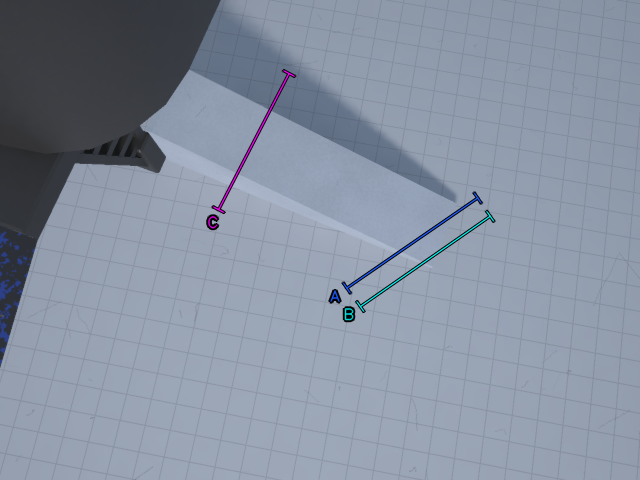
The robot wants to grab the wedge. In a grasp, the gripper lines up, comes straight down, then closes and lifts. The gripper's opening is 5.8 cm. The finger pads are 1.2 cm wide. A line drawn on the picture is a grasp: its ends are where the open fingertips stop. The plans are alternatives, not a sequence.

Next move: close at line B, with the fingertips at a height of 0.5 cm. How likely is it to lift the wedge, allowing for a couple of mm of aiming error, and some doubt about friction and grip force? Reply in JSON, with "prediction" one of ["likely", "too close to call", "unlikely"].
{"prediction": "unlikely"}

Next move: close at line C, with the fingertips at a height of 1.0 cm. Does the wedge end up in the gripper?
Yes.
